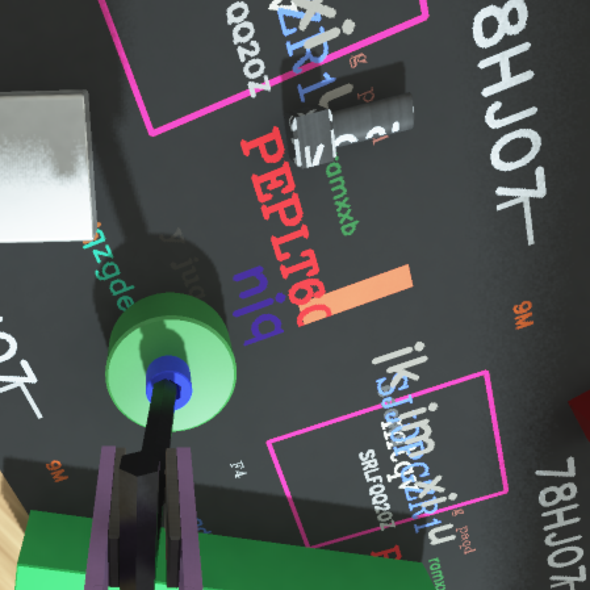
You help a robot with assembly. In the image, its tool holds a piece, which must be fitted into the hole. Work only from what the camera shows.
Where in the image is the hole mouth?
(169, 391)
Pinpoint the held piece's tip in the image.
(165, 389)
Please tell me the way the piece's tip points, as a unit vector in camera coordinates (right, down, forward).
[0.09, -0.48, 0.87]
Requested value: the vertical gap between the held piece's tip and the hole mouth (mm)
1 mm
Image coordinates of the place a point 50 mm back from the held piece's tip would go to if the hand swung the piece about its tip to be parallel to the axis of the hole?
(168, 496)
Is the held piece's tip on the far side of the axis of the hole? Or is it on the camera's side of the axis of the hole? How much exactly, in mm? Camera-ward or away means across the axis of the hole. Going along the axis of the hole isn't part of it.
Camera's side, 2 mm
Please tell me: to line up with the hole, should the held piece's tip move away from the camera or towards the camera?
Away
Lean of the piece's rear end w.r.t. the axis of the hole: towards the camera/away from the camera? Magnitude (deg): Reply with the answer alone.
0 degrees
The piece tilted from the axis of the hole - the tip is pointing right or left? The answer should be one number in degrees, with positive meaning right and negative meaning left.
5
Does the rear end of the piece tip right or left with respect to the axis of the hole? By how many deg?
Left, 5 degrees
